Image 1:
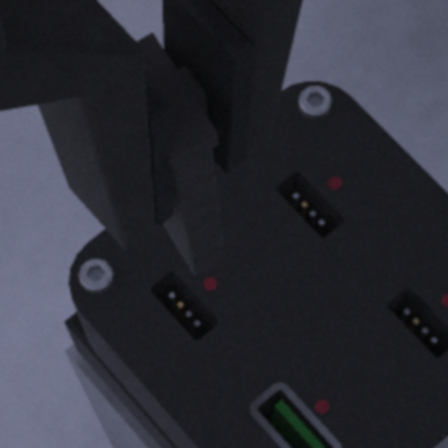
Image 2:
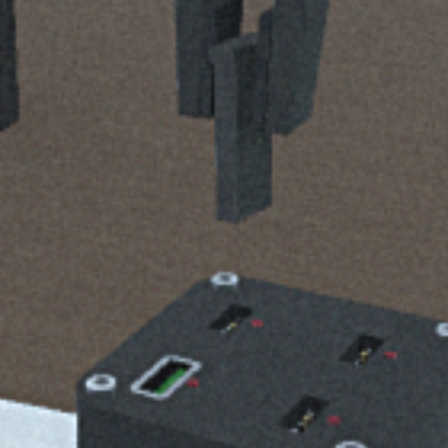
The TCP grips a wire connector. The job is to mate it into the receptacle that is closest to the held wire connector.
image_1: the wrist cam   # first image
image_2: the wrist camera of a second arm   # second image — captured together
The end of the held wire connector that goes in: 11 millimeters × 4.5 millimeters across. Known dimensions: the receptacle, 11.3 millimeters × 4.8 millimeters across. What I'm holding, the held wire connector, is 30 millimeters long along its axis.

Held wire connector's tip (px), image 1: [189, 234]
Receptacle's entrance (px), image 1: [184, 305]
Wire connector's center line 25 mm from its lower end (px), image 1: [167, 123]
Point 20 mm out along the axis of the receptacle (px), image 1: [179, 245]
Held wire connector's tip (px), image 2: [244, 213]
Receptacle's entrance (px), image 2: [231, 318]
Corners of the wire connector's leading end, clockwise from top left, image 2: [215, 219], [252, 202], [273, 206], [235, 224]
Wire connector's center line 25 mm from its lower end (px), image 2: [243, 69]
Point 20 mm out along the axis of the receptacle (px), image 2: [235, 216]
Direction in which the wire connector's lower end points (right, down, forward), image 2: [0.06, 0.87, 0.49]
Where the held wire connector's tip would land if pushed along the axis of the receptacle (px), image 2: [239, 320]
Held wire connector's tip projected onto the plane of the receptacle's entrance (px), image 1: [192, 298]
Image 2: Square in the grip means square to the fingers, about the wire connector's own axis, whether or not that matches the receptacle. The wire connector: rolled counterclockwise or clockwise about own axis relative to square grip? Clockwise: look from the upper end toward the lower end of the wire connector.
Clockwise
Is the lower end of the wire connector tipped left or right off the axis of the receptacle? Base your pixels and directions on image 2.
Right
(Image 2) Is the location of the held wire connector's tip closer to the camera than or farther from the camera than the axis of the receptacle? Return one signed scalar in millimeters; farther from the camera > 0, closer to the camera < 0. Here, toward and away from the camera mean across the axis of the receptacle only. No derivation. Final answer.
-1
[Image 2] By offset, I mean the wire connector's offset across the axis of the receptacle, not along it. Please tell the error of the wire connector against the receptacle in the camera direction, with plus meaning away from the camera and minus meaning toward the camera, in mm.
-1 mm
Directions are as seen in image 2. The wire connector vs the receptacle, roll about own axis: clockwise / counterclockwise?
Clockwise
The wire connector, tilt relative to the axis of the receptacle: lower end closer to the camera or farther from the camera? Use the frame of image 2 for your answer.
Closer
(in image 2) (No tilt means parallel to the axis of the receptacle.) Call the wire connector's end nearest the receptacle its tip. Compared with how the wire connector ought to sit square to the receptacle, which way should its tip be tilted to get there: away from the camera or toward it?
Away from the camera
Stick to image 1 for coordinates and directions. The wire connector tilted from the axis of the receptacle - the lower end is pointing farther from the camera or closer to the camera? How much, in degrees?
Farther, 1 deg
